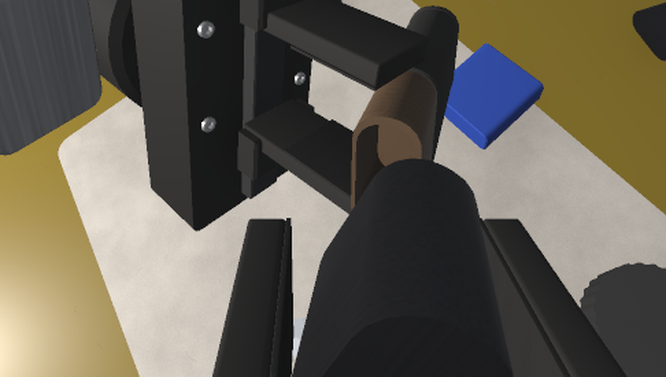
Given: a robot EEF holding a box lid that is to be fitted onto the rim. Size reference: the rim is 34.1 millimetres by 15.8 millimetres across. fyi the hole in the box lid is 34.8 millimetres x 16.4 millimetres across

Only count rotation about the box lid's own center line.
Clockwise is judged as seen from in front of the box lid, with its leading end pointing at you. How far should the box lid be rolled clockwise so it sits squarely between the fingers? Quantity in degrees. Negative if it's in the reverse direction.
27
